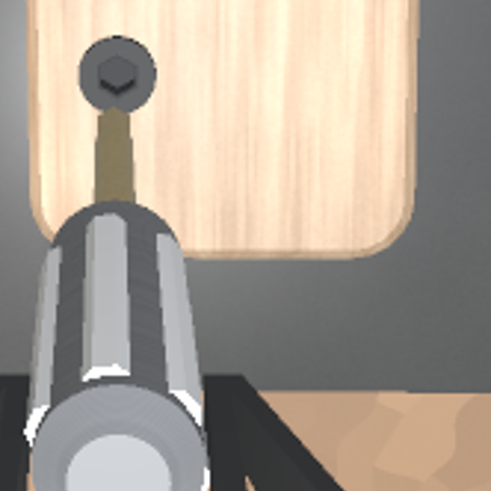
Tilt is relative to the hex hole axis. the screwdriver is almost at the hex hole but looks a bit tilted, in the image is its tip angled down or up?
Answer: its tip is angled up.

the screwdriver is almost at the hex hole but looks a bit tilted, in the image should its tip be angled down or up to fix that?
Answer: its tip should be angled down.

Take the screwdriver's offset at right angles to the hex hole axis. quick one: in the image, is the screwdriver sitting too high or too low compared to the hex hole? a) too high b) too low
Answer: b
